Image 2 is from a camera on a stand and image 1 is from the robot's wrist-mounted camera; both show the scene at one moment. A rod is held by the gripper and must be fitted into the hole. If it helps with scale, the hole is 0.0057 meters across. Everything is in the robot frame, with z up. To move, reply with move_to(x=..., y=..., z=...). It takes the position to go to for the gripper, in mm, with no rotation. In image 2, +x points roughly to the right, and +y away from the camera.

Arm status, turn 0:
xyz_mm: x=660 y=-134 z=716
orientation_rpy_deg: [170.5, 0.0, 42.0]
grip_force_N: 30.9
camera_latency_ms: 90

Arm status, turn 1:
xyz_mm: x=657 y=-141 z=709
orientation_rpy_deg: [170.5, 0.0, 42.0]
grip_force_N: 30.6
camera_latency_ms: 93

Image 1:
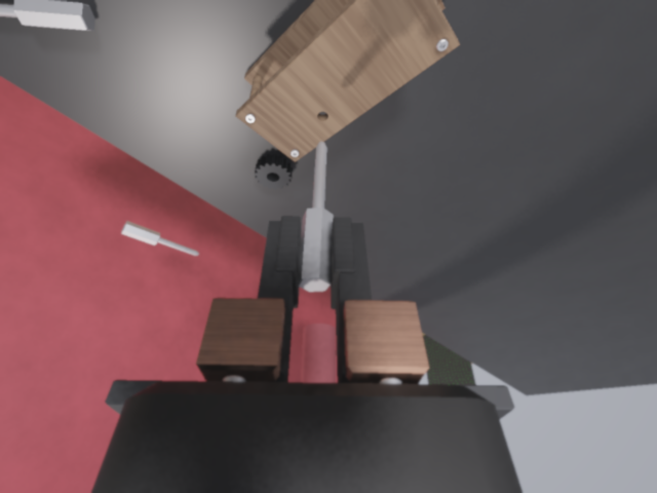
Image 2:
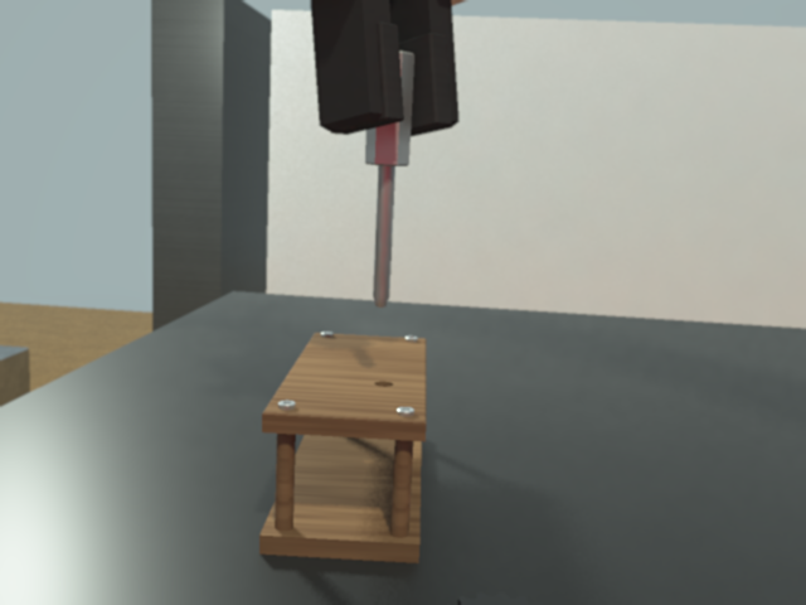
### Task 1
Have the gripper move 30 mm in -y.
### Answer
move_to(x=657, y=-171, z=709)
